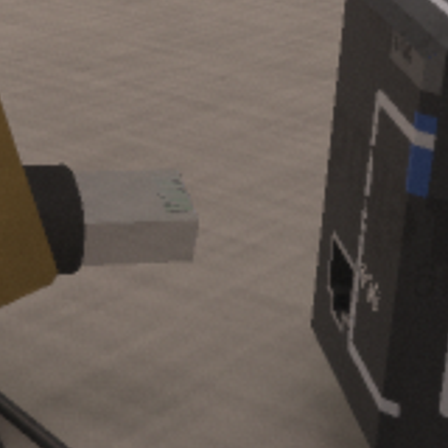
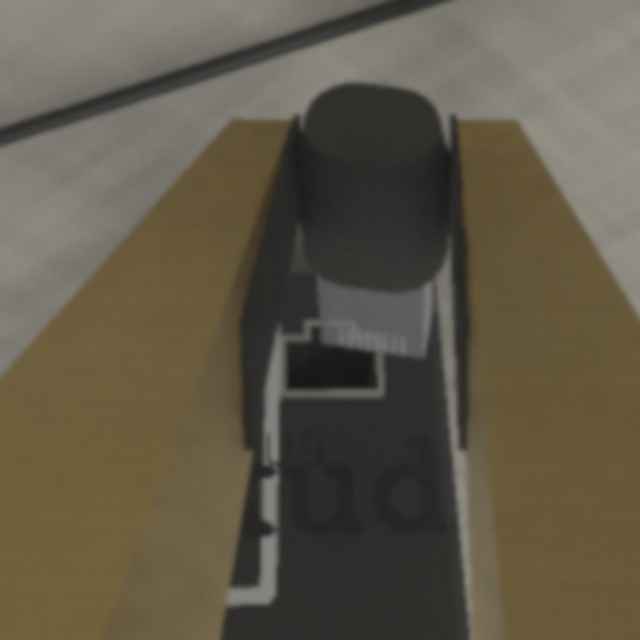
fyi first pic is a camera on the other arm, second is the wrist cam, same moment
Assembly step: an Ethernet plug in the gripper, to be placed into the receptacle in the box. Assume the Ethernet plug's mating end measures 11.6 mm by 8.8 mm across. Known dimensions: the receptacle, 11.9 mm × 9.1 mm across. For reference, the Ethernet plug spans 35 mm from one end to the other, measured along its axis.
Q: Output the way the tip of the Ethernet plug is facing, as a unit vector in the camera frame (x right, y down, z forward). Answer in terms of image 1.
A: [0.96, -0.04, 0.26]

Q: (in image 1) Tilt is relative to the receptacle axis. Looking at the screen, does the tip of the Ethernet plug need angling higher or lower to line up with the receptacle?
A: Lower

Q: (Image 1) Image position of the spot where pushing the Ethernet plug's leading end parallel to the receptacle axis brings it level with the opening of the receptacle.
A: [341, 216]

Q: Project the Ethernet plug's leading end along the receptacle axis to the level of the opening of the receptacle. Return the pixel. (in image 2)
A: [359, 420]

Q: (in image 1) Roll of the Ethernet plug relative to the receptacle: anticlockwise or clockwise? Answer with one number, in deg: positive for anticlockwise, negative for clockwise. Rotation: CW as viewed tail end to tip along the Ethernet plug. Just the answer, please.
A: -14

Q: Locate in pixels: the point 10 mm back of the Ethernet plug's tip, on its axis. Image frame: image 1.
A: [111, 217]

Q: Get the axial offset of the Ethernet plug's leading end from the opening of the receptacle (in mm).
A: 20.8

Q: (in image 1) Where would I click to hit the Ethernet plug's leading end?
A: [185, 214]

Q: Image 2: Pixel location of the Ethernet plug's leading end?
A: [378, 325]

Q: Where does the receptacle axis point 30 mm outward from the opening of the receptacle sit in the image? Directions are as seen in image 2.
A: [355, 221]

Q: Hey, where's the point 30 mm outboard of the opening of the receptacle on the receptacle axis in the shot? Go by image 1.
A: [115, 276]

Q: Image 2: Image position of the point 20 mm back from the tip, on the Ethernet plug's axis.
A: [374, 217]

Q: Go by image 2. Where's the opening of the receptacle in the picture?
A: [331, 365]

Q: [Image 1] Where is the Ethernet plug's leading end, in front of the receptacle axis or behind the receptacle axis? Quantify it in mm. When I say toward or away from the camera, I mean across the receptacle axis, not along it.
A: 0.3 mm behind

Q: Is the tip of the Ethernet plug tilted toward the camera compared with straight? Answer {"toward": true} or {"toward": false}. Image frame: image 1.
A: {"toward": false}

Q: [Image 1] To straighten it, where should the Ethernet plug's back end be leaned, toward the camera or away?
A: It should be leaned away from the camera.

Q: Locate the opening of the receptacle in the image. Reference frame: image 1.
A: [341, 278]

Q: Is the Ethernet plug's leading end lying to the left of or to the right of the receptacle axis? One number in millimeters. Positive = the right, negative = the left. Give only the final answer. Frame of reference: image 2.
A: 4.7

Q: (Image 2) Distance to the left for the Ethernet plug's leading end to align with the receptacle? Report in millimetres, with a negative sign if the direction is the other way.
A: 4.7
